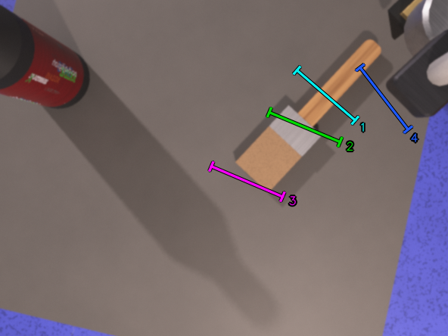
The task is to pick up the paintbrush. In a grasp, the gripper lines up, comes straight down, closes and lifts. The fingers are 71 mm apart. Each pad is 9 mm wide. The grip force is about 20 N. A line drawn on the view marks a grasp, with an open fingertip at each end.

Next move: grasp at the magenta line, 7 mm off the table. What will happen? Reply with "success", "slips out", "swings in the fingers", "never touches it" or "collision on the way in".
slips out
